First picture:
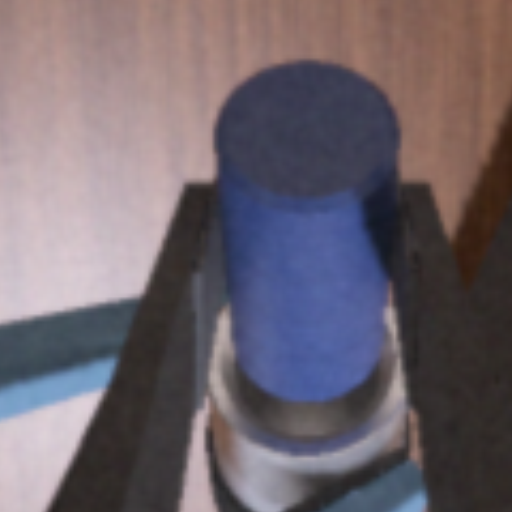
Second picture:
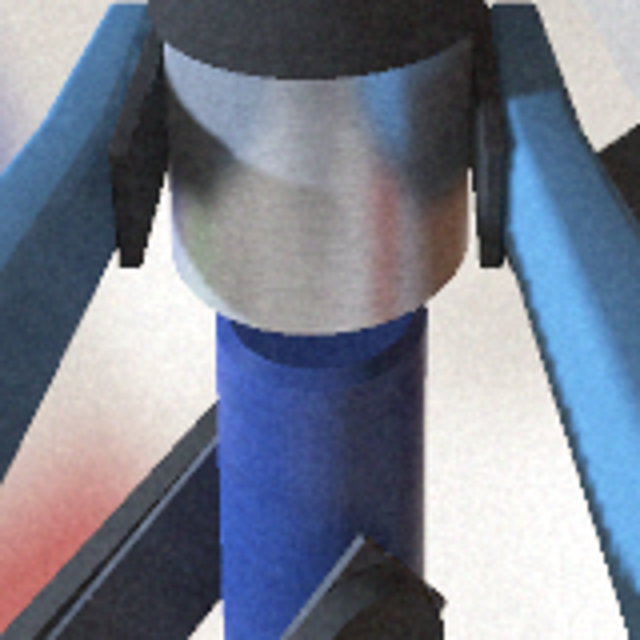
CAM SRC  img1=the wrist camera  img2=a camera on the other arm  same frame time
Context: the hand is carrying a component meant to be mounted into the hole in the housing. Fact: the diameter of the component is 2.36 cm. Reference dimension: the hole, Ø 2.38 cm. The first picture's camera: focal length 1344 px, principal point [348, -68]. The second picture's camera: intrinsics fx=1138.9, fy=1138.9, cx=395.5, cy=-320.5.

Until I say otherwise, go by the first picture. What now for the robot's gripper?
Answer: It's lined up and straight, so guide it straight in.
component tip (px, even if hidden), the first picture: [308, 331]
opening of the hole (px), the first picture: [308, 356]
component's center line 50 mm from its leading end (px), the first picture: [307, 142]
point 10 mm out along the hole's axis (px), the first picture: [308, 326]
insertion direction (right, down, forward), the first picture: [-0.02, 0.69, 0.72]
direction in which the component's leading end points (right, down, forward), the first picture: [-0.02, 0.69, 0.72]
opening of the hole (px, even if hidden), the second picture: [321, 231]
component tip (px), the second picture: [321, 299]
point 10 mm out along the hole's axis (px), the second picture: [322, 313]
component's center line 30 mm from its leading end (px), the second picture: [324, 534]
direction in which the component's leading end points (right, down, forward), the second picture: [0.00, -0.99, -0.15]
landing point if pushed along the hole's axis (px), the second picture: [320, 231]
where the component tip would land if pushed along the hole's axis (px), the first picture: [308, 357]
